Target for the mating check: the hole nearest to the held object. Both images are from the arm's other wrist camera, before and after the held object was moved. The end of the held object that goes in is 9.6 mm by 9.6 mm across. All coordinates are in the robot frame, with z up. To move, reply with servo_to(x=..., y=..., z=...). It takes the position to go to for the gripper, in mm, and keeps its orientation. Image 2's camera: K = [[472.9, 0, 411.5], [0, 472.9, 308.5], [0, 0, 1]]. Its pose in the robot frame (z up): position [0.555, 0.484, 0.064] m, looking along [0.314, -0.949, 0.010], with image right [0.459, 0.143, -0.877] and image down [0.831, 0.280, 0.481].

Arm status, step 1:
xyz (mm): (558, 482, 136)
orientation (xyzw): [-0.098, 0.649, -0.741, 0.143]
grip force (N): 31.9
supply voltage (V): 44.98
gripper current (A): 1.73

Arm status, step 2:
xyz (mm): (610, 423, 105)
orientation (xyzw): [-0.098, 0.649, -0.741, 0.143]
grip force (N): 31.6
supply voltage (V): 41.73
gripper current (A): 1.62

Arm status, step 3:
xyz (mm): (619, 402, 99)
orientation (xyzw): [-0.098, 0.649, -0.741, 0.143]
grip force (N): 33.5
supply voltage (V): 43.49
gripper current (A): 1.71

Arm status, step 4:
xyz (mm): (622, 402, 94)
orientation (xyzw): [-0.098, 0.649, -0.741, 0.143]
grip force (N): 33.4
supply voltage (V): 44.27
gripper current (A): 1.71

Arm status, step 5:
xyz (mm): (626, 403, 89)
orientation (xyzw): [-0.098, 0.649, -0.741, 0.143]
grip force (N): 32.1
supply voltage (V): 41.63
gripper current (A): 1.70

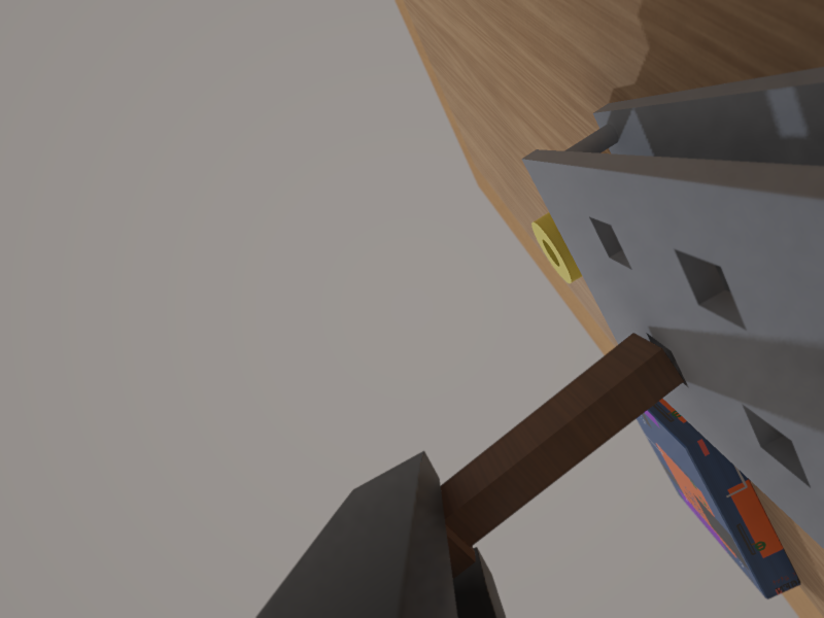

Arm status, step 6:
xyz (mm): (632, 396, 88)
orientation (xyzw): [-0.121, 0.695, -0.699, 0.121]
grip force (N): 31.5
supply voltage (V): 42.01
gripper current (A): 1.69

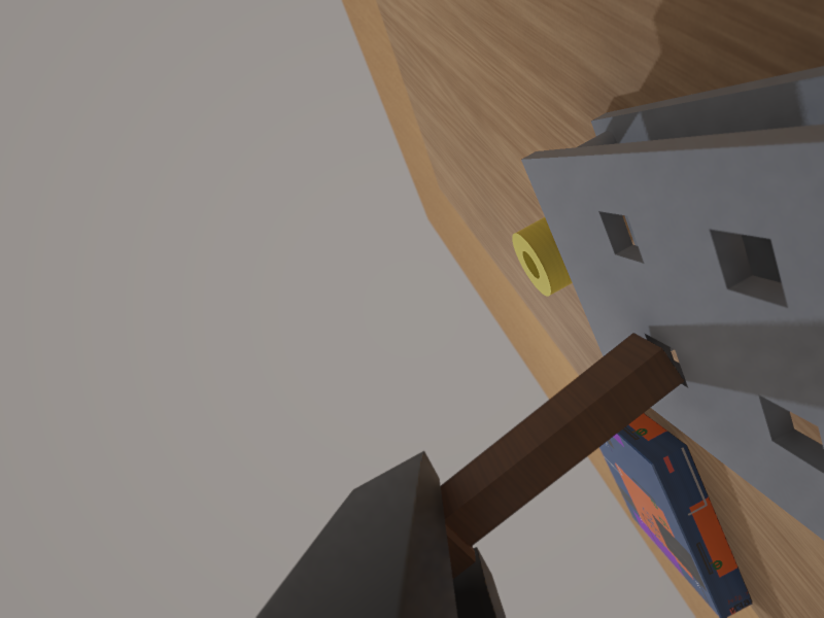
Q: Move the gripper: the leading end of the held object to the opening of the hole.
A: servo_to(x=634, y=396, z=87)

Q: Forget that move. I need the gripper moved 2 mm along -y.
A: servo_to(x=632, y=394, z=88)

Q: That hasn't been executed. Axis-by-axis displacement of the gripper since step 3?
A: (13, -6, -11)
